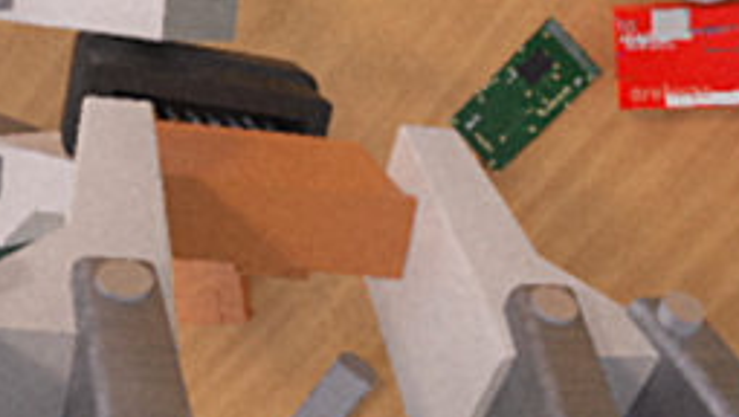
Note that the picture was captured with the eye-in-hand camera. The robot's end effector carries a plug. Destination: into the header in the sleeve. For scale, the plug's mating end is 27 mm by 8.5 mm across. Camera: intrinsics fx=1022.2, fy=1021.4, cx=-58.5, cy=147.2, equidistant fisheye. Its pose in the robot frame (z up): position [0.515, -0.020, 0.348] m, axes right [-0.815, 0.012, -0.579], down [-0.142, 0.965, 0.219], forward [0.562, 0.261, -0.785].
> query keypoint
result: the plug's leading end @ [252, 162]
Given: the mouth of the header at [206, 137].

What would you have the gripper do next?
Tilt the plug's tail end 5 degrees to the right, pivoting on its leading end. Turn it 4 degrees clockwise, as seen from its tail end. Shift the plug 4 mm to the left and 1 mm toward the top of the picture. Then push it straight in.
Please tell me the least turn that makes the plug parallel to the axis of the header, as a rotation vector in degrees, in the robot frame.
[-1, -5, 0]
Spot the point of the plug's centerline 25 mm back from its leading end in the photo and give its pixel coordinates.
[281, 225]
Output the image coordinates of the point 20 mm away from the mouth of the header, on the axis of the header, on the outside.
[234, 179]
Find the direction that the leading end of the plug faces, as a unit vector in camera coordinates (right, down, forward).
[0.17, -0.25, 0.95]
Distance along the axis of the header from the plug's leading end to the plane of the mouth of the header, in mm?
10 mm
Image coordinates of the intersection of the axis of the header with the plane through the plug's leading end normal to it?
[219, 157]
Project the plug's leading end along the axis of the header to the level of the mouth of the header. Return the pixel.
[236, 142]
